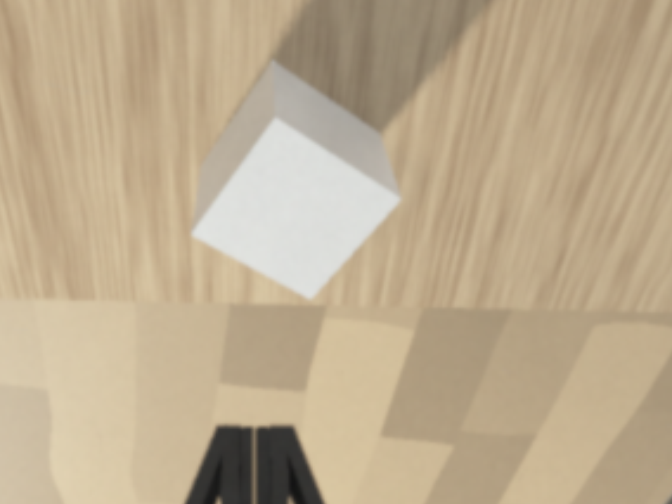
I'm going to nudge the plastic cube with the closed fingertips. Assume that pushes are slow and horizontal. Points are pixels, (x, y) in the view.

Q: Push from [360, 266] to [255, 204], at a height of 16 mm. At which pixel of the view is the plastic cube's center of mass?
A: [291, 180]

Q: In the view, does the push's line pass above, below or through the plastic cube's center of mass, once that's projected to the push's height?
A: Below it

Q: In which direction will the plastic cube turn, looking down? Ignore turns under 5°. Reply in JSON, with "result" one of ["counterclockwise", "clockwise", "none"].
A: {"result": "clockwise"}
